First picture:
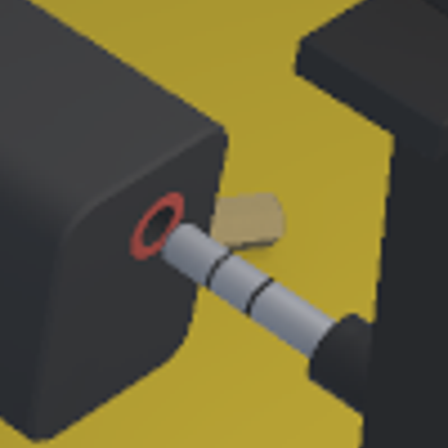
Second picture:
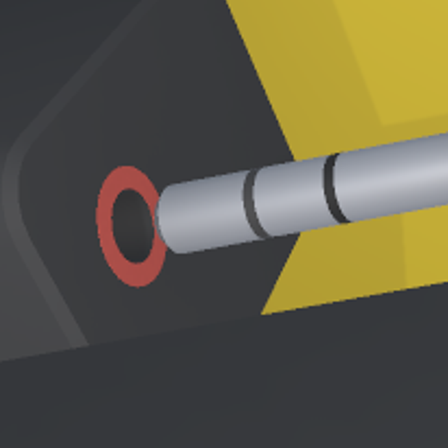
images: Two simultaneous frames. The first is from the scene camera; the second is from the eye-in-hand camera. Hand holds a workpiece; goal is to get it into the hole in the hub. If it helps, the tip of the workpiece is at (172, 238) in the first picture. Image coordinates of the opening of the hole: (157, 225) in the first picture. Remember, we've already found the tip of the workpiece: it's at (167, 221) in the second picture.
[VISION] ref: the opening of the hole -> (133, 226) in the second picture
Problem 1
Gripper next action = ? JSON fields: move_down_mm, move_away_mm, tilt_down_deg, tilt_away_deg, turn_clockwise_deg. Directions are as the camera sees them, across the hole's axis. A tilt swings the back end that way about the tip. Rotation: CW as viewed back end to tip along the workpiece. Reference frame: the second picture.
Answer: {"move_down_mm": -0.1, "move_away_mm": -0.3, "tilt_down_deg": 0, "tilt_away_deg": 0, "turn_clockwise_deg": 0}
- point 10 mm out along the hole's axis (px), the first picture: (209, 261)
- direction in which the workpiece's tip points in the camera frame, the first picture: [-0.64, -0.56, 0.54]
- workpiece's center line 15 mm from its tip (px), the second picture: (322, 191)
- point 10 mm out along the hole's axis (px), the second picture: (235, 206)
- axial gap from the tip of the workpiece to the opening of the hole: 3 mm
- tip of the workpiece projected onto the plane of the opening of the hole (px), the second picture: (134, 227)
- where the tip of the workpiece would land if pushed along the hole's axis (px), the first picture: (156, 227)
